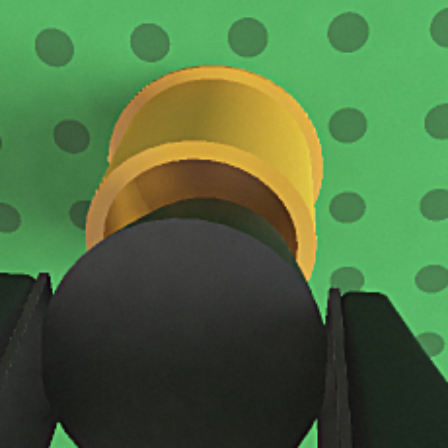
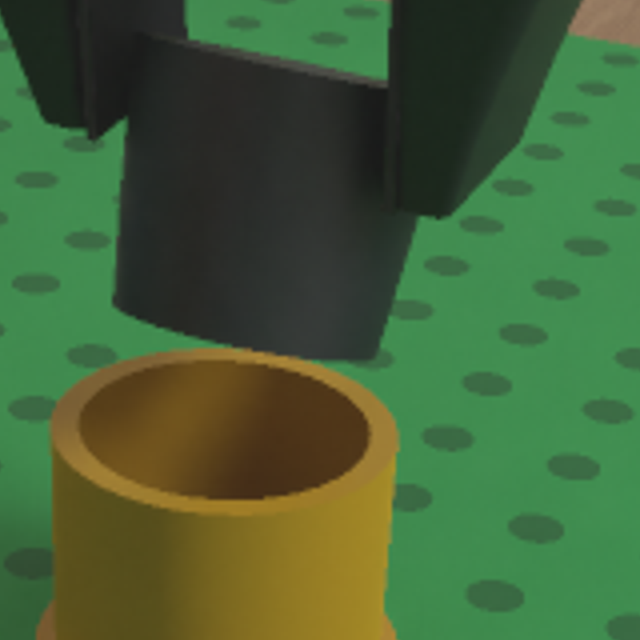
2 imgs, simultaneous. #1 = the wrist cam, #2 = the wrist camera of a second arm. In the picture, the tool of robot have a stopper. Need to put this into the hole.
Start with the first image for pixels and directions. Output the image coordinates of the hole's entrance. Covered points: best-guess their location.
(200, 246)
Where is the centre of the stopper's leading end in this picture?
(205, 291)
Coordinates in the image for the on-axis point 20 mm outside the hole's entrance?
(182, 336)
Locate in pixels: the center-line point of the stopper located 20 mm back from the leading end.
(187, 347)
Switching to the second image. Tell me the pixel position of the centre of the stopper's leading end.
(245, 328)
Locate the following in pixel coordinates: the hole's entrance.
(225, 426)
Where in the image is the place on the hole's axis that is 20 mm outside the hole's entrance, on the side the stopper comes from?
(231, 230)
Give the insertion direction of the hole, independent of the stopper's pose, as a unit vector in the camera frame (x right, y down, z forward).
[-0.06, 0.79, 0.62]
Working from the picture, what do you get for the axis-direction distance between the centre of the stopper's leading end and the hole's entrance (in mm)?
10.8 mm
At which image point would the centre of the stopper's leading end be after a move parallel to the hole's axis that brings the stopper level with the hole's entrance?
(241, 431)
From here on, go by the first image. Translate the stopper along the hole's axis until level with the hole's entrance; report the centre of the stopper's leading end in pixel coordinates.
(212, 247)
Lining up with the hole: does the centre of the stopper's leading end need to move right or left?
Left
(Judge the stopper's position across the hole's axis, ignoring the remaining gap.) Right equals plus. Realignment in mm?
-1.8 mm
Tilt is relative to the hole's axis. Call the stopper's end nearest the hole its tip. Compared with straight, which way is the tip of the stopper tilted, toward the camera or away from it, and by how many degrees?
Away from the camera, 19°
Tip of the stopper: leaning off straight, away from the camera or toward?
Away
